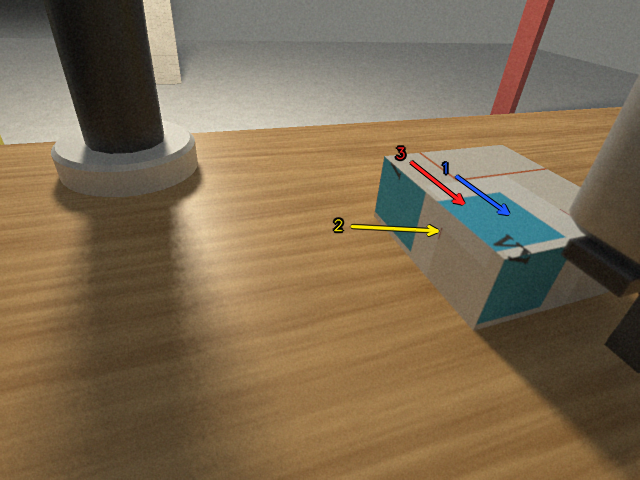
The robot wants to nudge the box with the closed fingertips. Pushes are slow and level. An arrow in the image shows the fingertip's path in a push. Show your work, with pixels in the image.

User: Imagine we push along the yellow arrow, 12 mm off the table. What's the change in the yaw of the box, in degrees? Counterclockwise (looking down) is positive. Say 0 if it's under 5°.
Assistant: Center of mass: (490, 220)
Path: (352, 226) to (436, 230)
The line of the push goes through the center of mass.
That leaves almost no lever to turn it.
Answer: 0
